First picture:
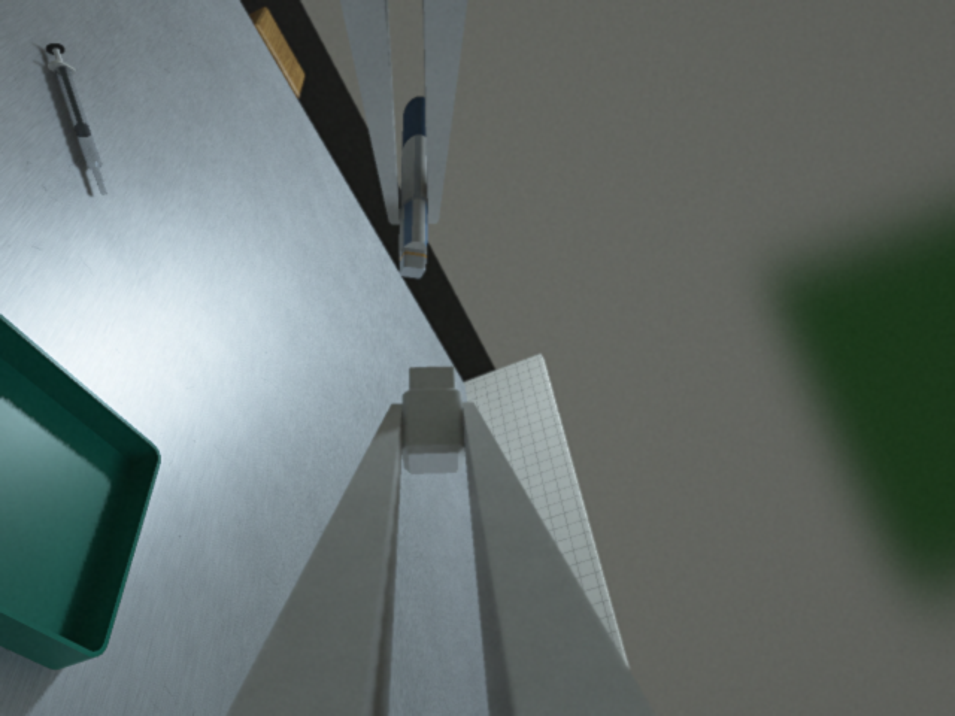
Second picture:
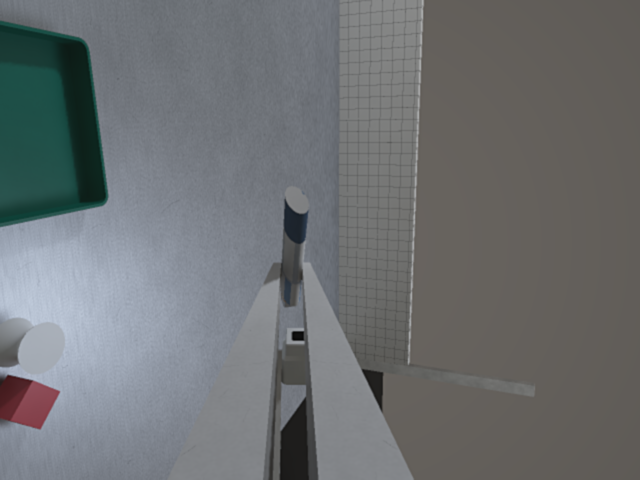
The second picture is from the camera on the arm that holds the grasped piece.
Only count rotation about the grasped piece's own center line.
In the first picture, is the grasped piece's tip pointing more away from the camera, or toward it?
Toward
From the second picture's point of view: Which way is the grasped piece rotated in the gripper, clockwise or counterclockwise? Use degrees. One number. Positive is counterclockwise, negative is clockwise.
15
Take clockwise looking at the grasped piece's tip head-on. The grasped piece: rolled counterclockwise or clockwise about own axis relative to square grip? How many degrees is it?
15 deg clockwise
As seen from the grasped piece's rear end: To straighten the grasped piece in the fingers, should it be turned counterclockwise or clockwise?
Clockwise
